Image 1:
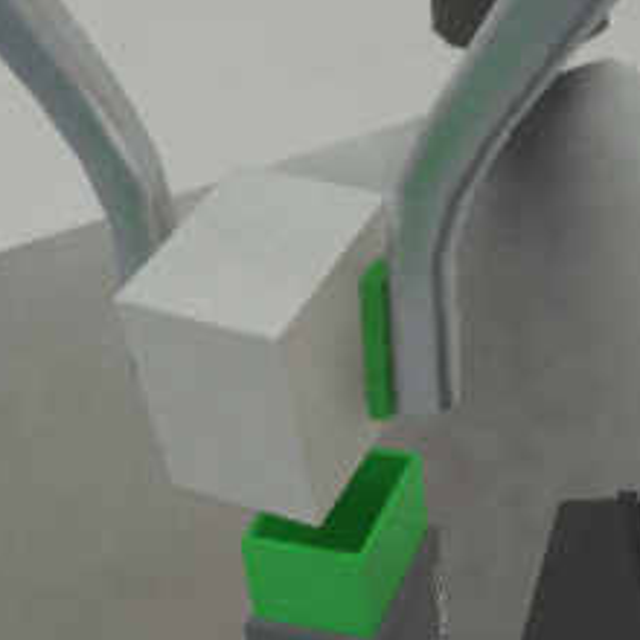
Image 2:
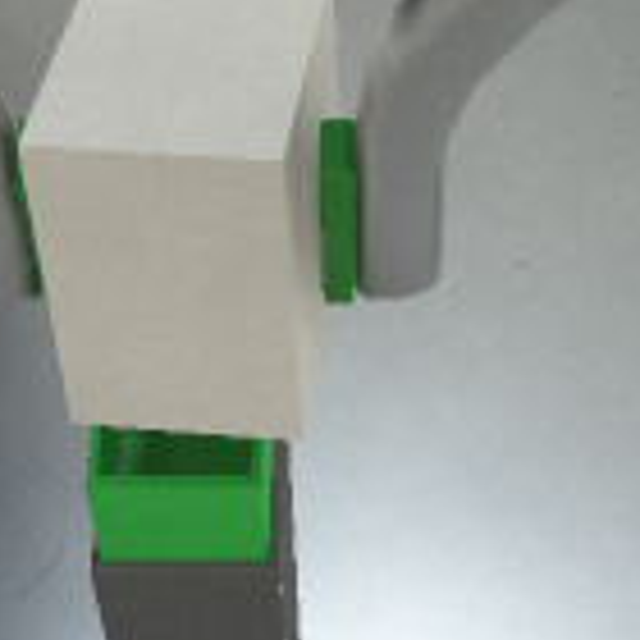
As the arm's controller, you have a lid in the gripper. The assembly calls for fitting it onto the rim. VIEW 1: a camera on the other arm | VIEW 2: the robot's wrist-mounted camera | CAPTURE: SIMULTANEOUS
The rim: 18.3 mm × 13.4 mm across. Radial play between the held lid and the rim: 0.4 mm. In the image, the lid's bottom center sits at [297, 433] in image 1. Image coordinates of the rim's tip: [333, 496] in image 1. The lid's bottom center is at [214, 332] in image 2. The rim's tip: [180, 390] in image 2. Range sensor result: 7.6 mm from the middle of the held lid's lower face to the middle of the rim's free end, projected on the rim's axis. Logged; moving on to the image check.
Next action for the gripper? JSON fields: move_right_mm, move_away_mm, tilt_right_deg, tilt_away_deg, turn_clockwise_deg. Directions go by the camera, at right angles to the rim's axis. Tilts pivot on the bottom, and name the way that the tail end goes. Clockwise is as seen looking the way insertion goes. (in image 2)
{"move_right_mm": -3.1, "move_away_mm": 0.7, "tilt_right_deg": 0, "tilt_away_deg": -9, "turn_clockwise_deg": -7}

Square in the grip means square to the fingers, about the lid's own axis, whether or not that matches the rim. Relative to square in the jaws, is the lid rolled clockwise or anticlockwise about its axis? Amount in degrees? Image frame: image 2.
7° clockwise

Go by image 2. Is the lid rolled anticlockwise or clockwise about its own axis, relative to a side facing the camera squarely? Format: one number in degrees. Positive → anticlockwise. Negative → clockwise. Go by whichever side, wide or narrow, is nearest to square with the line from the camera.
-15
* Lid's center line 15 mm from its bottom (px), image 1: [273, 325]
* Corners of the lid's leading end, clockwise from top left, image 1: [277, 348], [414, 383], [319, 529], [174, 485]
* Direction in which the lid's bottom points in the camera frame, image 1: [0.07, 0.72, 0.69]
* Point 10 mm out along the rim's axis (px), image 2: [169, 309]
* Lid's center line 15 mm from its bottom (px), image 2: [196, 173]
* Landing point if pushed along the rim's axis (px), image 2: [221, 393]
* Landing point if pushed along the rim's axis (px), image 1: [306, 490]

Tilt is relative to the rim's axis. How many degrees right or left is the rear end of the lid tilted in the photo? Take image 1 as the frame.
3° left.
